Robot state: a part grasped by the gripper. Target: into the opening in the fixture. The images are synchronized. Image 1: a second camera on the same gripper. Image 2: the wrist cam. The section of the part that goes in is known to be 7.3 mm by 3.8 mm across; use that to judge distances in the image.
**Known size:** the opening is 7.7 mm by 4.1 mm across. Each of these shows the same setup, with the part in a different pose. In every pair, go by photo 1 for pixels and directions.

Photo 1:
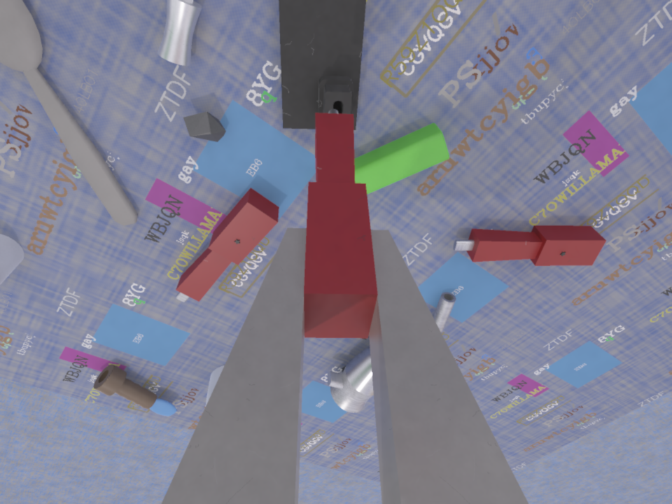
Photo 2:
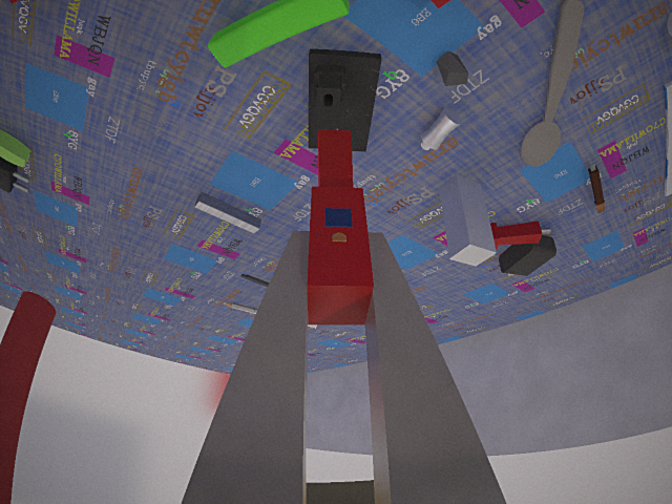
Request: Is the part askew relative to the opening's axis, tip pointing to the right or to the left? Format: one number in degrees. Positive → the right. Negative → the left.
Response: 5
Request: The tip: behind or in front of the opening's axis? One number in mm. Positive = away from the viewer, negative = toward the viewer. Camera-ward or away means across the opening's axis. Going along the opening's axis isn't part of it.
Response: -4
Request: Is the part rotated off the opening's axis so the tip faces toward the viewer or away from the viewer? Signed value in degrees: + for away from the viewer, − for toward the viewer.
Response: -11
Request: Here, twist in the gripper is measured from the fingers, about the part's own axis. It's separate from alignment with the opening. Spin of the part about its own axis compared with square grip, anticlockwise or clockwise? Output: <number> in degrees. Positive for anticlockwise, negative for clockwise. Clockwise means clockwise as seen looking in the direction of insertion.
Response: 0
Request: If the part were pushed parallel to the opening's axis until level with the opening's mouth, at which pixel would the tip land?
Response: [329, 101]

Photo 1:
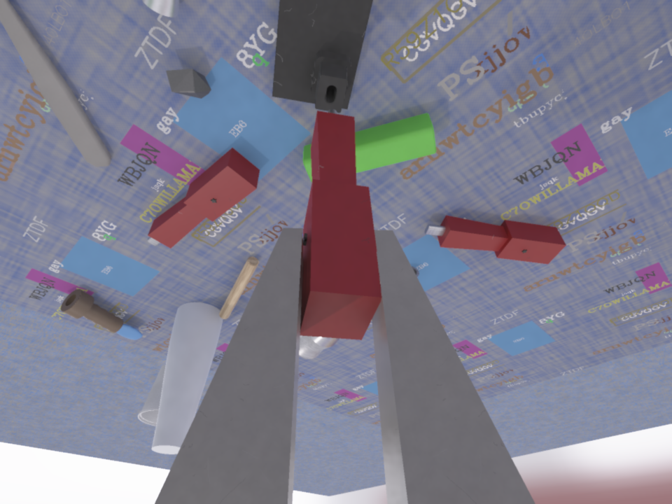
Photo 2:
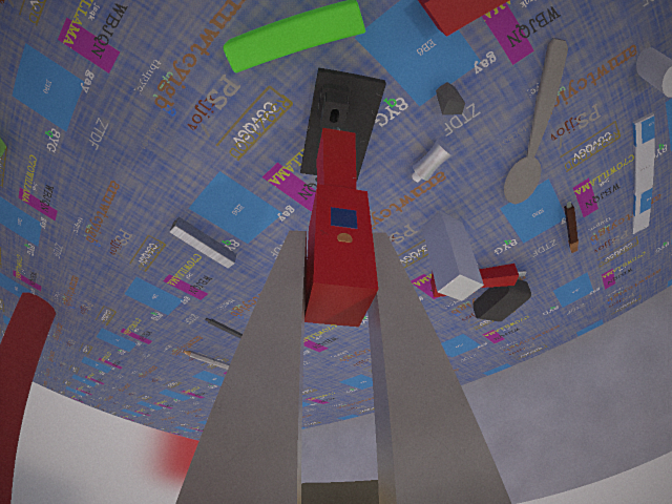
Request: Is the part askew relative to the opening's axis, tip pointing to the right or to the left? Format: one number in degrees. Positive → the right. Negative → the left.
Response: 0
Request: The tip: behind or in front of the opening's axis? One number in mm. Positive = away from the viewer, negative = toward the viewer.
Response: 0
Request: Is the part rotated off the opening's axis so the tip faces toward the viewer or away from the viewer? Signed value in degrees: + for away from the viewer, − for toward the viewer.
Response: 0
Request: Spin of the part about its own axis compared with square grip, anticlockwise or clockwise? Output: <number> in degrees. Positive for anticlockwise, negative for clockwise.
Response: -8
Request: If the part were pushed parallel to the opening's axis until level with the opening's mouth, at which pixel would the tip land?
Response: [330, 94]

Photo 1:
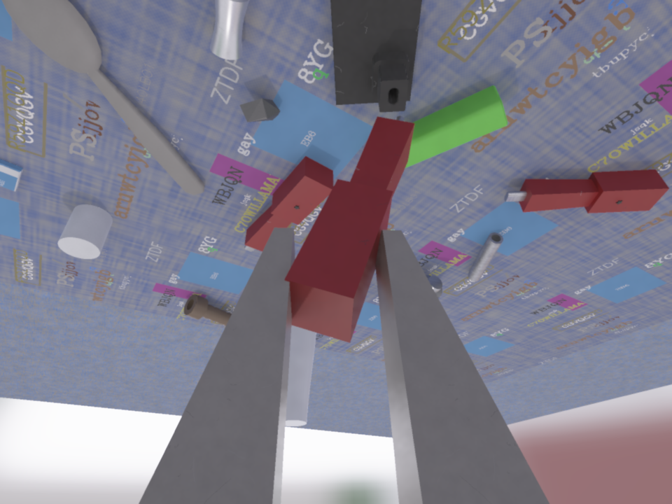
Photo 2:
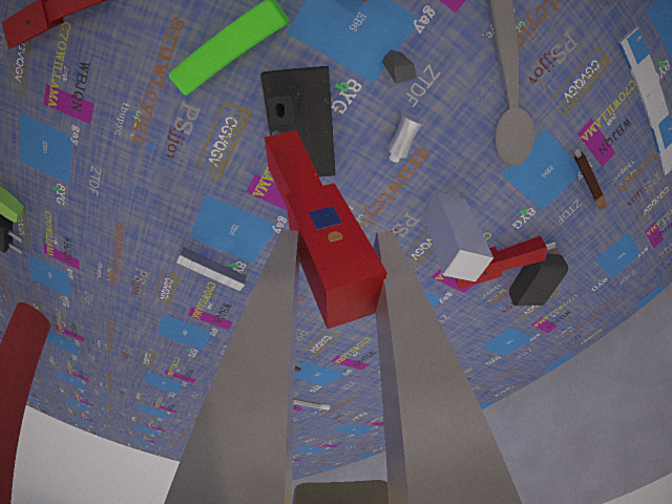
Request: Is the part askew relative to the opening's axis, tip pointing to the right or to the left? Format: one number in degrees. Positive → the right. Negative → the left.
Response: 17
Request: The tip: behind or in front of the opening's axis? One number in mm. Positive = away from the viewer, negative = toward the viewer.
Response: -4
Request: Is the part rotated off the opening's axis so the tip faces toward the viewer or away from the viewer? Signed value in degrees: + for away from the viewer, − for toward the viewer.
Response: 12
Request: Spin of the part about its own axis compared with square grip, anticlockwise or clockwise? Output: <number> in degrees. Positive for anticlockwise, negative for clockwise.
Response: 2
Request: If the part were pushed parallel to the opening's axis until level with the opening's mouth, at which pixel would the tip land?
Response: [392, 88]
